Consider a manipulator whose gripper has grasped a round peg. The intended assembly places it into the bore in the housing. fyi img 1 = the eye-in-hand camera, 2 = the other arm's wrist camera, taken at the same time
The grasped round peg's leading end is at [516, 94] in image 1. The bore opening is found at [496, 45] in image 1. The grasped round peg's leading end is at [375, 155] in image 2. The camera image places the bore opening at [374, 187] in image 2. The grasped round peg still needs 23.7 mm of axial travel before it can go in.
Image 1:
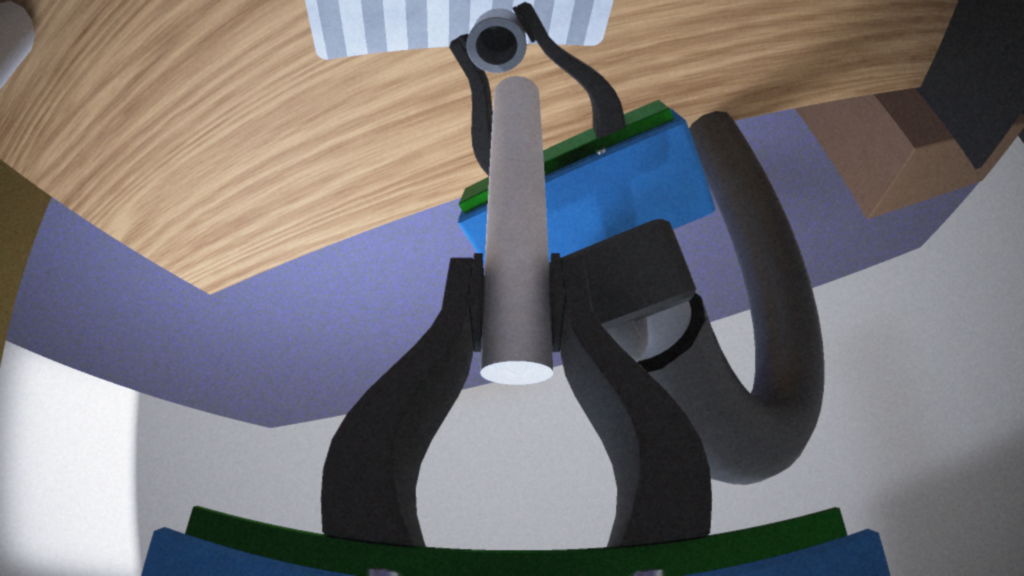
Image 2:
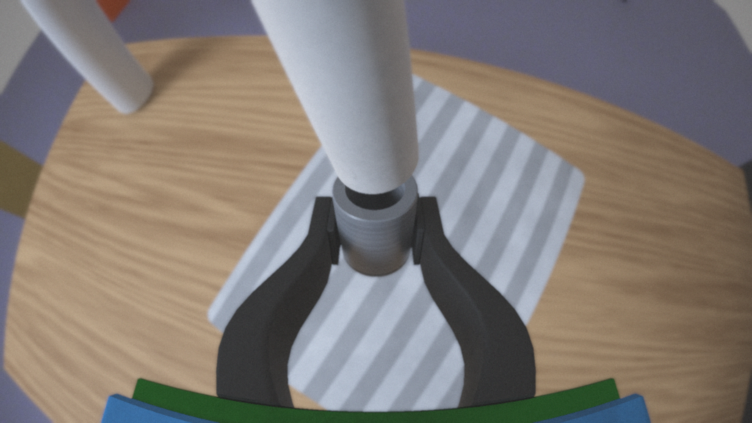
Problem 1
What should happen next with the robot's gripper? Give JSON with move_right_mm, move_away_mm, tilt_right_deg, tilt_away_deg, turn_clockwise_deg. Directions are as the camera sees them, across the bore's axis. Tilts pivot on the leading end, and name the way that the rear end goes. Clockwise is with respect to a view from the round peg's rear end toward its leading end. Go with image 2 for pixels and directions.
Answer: {"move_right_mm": -0.3, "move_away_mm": 15.0, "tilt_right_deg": 8, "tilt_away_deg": 15, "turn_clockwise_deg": 0}
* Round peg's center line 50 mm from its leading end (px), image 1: [516, 201]
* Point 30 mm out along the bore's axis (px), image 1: [492, 63]
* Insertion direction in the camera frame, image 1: [0.01, -0.68, 0.73]
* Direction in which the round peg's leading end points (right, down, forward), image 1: [0.01, -0.87, 0.50]
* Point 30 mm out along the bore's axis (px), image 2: [372, 85]
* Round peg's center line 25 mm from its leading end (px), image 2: [344, 43]
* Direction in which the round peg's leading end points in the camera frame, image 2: [0.15, 0.41, 0.90]
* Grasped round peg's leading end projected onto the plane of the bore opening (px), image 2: [377, 233]
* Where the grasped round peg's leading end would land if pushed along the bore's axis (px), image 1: [516, 76]
